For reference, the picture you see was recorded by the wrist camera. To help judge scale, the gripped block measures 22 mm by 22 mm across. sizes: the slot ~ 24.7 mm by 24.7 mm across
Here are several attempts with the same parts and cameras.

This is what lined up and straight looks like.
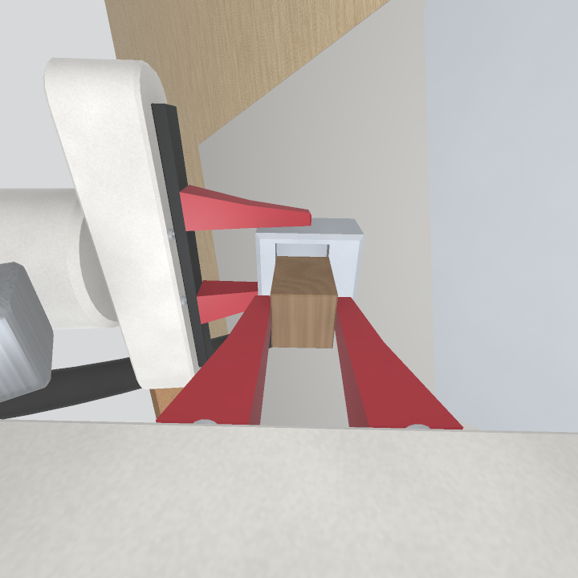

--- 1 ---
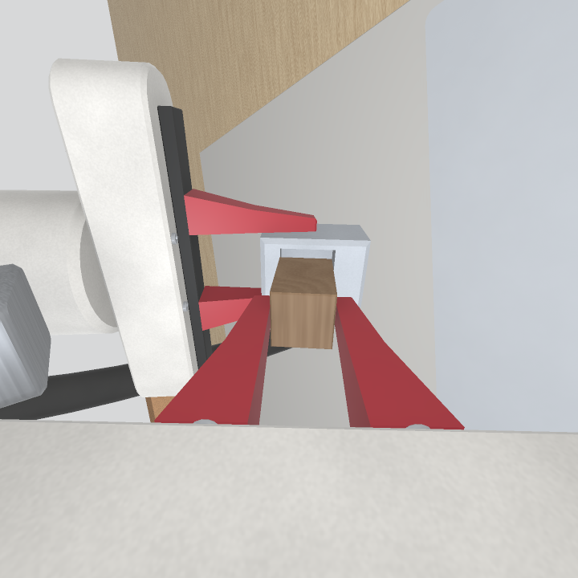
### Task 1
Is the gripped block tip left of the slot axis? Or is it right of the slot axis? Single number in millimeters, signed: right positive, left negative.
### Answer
-1.0
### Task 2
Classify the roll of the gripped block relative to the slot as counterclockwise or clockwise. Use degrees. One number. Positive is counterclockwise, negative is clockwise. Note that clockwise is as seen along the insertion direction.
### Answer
1
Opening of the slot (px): (306, 274)

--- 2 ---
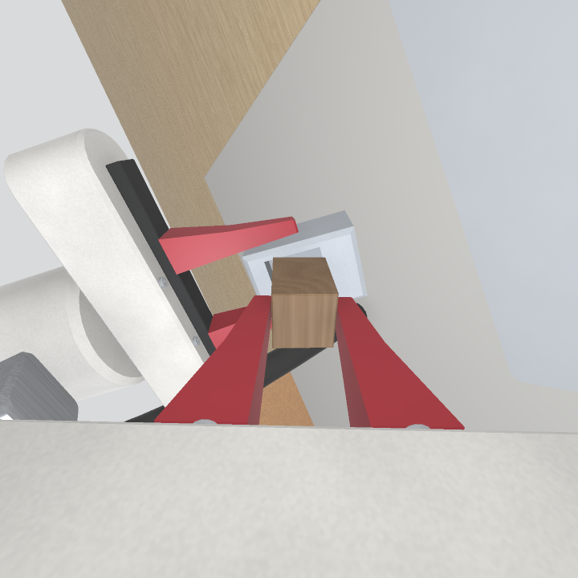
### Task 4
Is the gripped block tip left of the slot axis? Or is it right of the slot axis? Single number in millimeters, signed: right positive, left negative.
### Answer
-0.4
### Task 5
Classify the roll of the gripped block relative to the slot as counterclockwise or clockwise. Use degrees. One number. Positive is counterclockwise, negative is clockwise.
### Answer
-17
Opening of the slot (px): (299, 279)

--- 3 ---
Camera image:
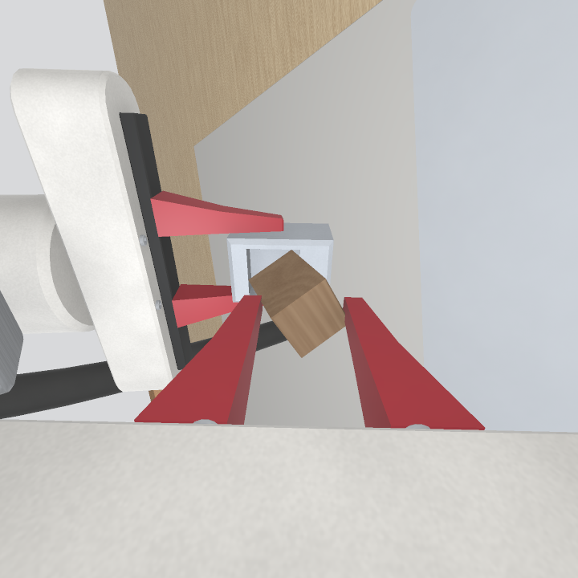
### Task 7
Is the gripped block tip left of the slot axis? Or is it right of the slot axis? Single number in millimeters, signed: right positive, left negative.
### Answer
4.7
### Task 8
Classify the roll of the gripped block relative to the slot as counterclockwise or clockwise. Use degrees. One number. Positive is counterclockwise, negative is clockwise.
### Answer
30
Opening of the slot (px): (273, 273)

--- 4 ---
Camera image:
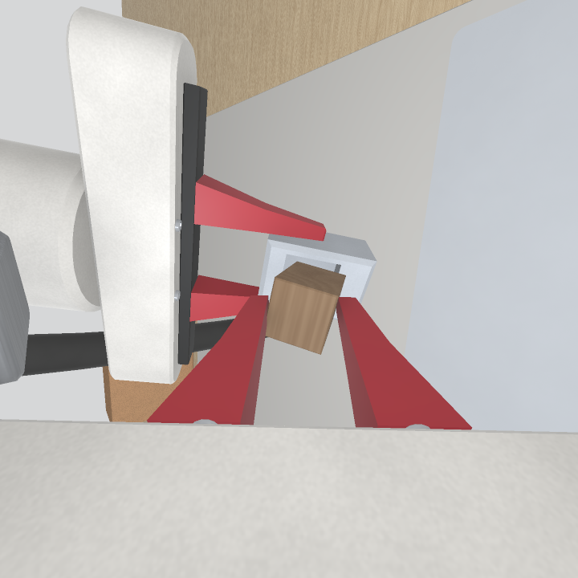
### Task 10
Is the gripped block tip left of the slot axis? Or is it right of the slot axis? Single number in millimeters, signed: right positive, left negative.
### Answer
3.1
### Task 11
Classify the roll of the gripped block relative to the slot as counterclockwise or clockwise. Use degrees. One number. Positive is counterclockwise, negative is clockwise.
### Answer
0
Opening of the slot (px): (307, 283)

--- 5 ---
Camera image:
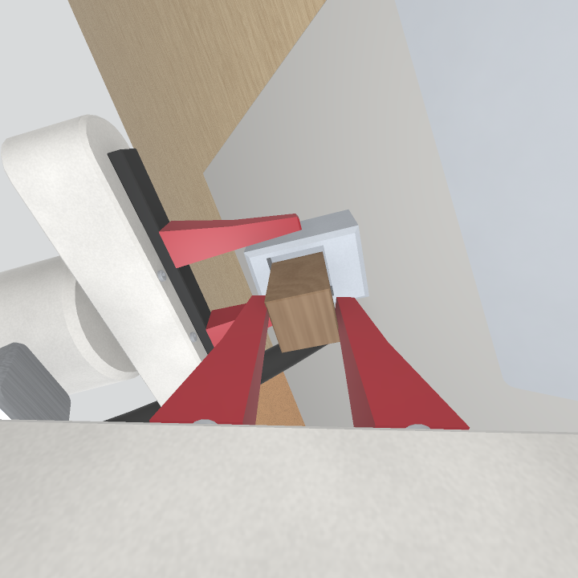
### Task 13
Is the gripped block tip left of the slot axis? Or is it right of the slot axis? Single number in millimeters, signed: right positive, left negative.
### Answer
0.7
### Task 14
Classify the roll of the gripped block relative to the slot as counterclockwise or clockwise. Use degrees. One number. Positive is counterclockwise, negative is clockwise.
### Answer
0
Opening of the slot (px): (301, 277)

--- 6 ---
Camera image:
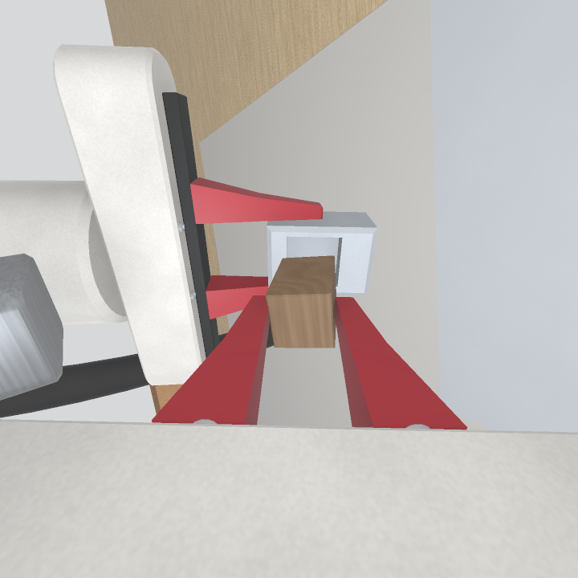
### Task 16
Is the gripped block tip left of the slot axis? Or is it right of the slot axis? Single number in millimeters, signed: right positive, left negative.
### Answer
-2.0
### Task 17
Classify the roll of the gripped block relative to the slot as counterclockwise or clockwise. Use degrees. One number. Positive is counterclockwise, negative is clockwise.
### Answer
7
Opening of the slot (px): (313, 262)

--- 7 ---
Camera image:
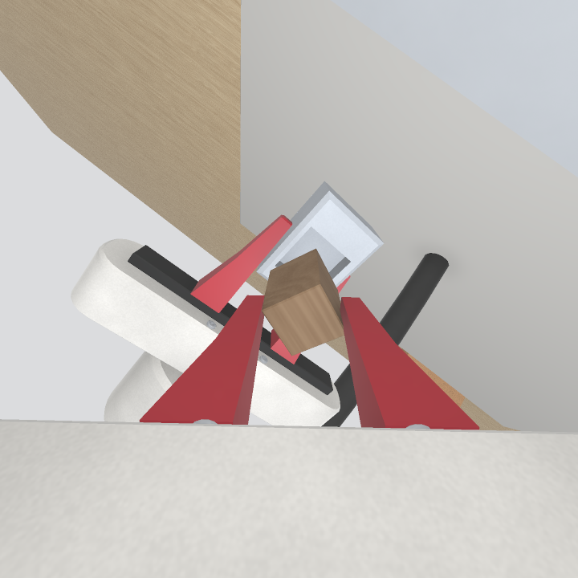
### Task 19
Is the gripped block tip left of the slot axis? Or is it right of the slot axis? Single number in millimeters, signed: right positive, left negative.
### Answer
-4.1
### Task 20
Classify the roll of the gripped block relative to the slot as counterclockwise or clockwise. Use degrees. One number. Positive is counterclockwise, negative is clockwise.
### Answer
-21
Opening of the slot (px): (312, 263)
